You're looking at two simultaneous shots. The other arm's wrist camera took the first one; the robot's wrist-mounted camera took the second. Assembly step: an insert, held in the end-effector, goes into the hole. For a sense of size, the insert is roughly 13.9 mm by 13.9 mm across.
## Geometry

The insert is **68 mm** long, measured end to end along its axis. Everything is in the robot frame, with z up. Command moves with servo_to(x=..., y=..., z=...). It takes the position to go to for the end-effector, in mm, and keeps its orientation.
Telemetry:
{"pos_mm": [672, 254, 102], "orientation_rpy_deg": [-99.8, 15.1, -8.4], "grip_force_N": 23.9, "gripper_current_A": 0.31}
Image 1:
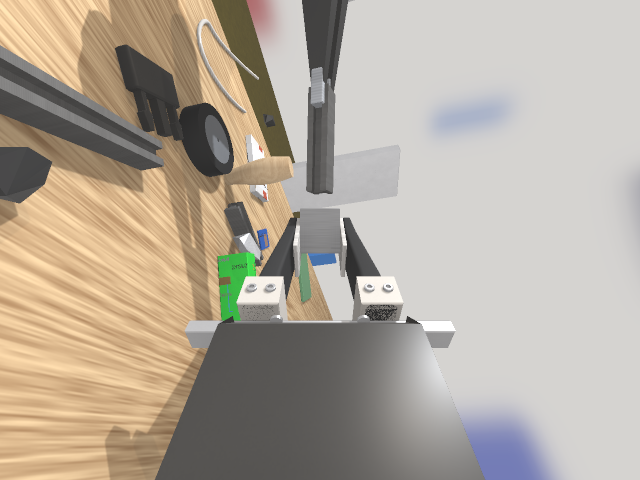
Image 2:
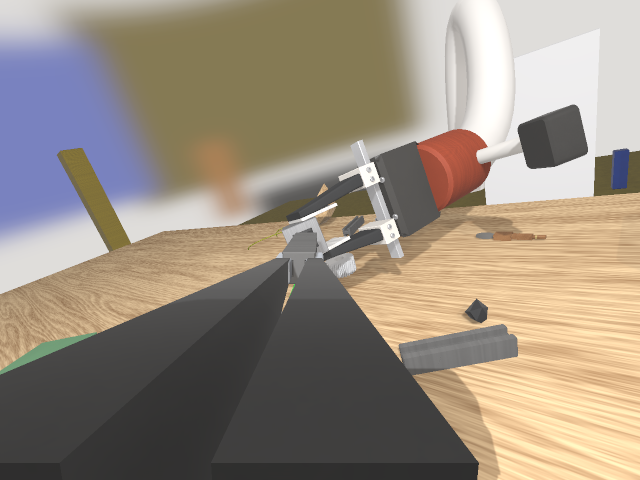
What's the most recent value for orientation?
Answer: [-99.8, 15.1, -8.4]
